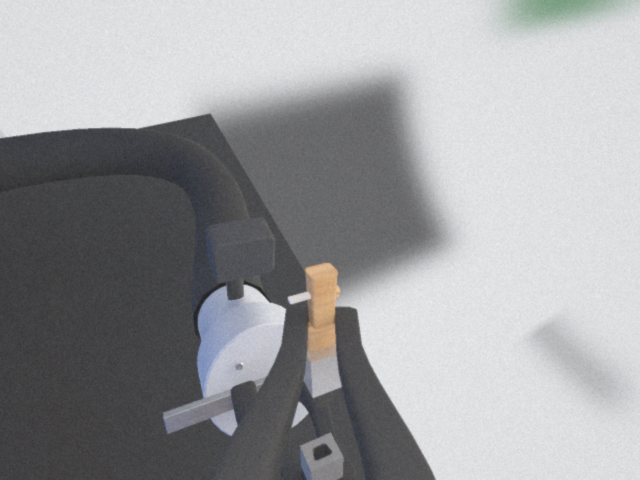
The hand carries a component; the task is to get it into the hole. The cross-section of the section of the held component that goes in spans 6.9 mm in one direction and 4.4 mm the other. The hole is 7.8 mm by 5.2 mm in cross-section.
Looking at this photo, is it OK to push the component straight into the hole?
Yes. It's lined up and straight, so guide it straight in.
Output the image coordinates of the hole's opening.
(321, 451)
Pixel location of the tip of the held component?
(322, 404)
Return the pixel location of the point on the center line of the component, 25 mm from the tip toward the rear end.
(321, 356)
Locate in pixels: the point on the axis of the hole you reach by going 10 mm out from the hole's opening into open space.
(321, 436)
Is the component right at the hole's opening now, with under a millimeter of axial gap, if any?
No
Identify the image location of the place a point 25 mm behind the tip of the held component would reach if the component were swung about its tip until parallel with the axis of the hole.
(321, 356)
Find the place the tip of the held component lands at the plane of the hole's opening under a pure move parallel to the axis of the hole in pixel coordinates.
(322, 451)
